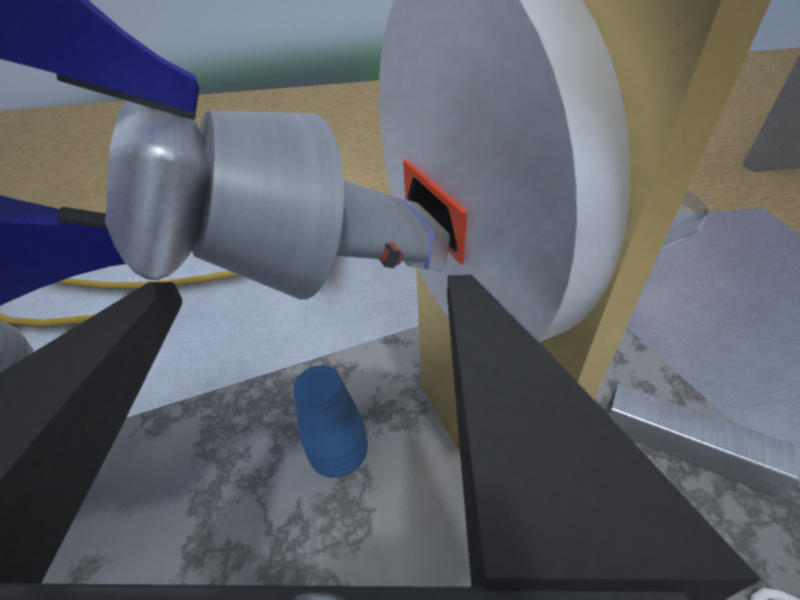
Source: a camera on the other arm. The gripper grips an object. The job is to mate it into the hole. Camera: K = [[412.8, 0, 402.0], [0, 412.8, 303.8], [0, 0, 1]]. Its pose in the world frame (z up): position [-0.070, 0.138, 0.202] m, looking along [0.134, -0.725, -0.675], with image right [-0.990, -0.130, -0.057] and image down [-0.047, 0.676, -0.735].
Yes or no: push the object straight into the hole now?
No. Tilt the object's tail end 23° toward the bottom of the picture and 17° further from the camera, pivoting on its tip. Shift the object 6 mm toward the top of the picture and 1 mm nearer to the camera. Then push it straight in.
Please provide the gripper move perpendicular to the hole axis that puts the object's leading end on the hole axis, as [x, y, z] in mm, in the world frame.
[1.4, -2.3, 5.9]
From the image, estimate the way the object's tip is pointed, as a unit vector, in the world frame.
[-0.75, -0.46, -0.48]
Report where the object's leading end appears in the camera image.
[427, 232]
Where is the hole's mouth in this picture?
[430, 209]
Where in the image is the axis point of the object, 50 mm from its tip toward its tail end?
[264, 197]
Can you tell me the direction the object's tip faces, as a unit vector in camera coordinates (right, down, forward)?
[0.83, 0.07, 0.55]
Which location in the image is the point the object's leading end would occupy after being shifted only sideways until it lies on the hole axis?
[422, 211]
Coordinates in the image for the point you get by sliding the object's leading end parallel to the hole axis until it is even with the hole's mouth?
[434, 229]
